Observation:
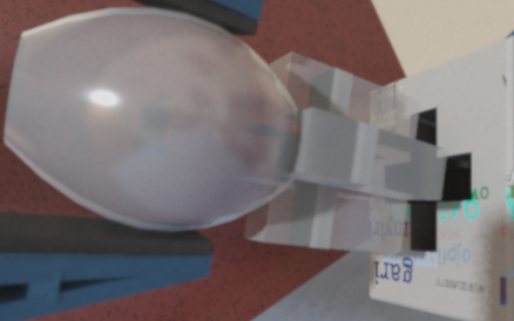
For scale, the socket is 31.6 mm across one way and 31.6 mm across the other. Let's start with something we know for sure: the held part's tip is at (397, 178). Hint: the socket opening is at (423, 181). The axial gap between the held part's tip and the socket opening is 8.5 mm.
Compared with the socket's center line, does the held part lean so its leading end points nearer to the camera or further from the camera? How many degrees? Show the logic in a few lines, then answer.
If it were straight, the held part would be seen about 56° from end-on
It's seen about 56° from end-on
Its back end leans 56 - 56 = 0°
So: 0°
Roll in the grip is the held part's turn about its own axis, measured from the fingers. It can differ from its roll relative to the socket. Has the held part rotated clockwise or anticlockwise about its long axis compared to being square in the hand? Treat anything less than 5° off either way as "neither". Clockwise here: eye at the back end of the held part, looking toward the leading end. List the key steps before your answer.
Across its leading end, its midline runs from (388, 249) to (406, 108)
Square in the fingers, that would run from (379, 246) to (415, 108)
So it's rolled about 12° anticlockwise
So: Anticlockwise
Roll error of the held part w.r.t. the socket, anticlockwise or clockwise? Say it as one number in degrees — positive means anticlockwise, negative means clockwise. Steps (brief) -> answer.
Across its leading end, its midline runs from (388, 249) to (406, 108)
Matched to the socket, that would run from (389, 249) to (404, 109)
So it's rolled about 2° clockwise
So: -2
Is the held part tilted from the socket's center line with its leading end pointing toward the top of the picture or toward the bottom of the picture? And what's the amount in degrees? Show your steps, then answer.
Leading end at (397, 178)
50 mm back along its center line: (95, 107)
If it were straight, that would be at (90, 155)
The difference has a component of 48.5 px toward the top of the picture
At about 7.46 px/mm, that's 48.5 / 7.46 = 6.5 mm
Its back end leans asin(6.5 / 50) = 7° that way, so its leading end points toward the bottom of the picture
So: 7° down
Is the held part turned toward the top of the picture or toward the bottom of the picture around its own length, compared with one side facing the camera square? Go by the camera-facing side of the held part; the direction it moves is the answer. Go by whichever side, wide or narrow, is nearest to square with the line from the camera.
Up
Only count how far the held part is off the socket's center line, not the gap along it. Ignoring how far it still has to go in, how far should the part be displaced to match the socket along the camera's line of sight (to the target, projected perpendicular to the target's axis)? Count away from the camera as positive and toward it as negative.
+2.1 mm
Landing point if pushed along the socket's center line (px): (429, 180)
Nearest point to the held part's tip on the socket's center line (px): (391, 179)
